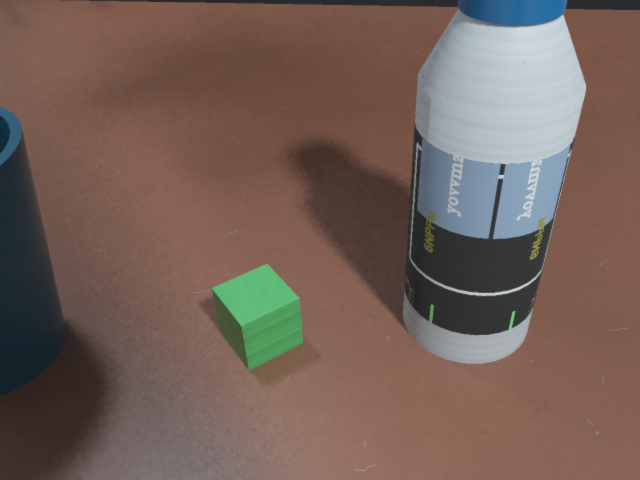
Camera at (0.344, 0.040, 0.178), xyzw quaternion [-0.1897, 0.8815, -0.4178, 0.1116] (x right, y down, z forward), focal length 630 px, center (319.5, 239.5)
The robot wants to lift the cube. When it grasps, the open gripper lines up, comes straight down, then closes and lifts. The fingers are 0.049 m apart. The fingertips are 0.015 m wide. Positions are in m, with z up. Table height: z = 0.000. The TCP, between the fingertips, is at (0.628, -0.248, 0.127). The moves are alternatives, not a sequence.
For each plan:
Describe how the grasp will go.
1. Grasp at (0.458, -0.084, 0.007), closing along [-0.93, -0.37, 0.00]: A finger hits the cube on the way in.
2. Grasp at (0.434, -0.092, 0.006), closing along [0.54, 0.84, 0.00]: It's held firmly, and lifts cleanly.
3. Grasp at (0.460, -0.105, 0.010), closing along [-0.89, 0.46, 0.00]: A finger hits the cube on the way in.
